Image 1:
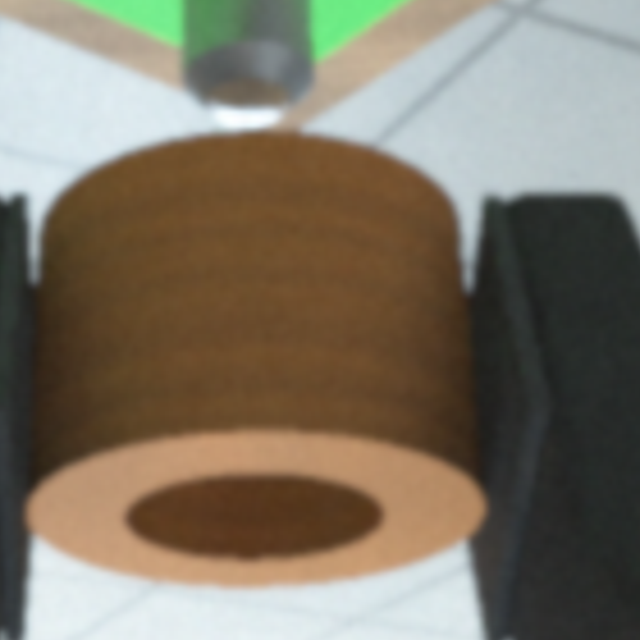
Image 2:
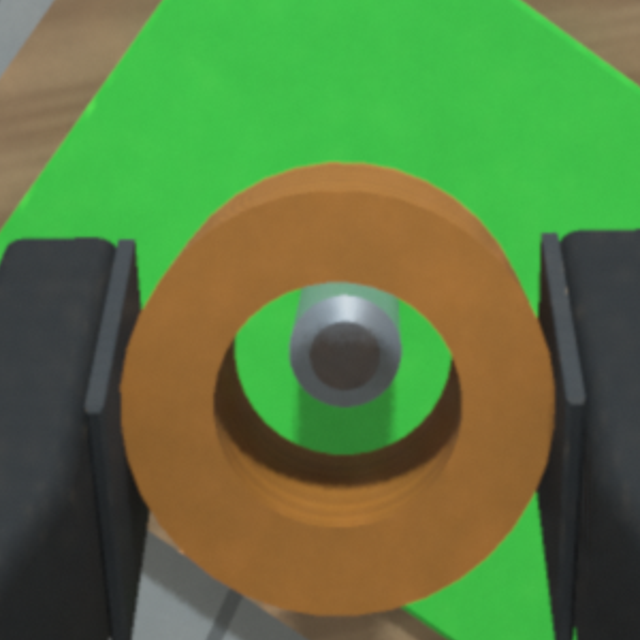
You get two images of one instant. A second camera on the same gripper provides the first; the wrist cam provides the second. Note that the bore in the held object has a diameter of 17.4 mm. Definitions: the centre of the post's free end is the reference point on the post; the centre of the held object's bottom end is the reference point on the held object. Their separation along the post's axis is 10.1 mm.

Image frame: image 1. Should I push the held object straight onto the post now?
Yes. It's lined up and straight, so guide it straight on.
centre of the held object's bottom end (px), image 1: (248, 240)
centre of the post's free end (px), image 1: (248, 101)
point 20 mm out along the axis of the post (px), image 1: (253, 349)
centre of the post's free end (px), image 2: (344, 355)
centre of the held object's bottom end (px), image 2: (343, 349)
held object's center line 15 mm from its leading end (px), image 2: (339, 387)
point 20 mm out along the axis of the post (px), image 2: (340, 406)
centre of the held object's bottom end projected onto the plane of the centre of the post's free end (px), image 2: (345, 326)
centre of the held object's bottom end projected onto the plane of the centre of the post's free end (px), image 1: (246, 120)
